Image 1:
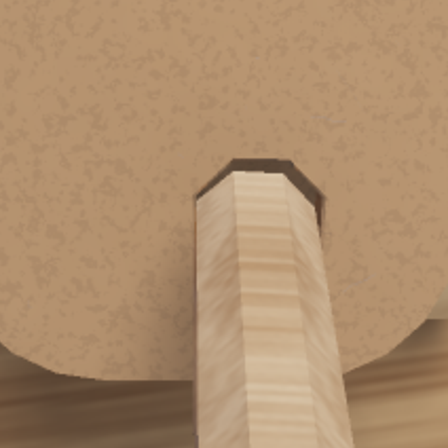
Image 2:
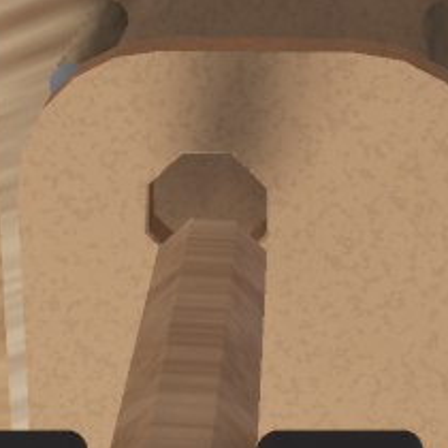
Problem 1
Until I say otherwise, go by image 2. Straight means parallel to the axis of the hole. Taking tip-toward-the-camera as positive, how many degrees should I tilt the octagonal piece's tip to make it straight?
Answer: 4 degrees
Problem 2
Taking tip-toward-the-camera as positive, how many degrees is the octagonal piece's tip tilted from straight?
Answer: -4 degrees
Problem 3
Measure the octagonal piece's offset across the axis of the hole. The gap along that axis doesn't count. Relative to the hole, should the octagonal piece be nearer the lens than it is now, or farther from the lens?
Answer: Nearer
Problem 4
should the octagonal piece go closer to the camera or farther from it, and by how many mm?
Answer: closer to the camera, 2.8 mm
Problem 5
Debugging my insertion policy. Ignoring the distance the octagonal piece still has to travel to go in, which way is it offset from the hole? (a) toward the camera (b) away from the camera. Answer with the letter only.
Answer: b
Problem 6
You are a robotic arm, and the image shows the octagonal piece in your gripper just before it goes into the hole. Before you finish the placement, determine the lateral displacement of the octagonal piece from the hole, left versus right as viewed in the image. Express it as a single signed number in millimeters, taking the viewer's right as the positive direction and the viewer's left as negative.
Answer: +1.9 mm
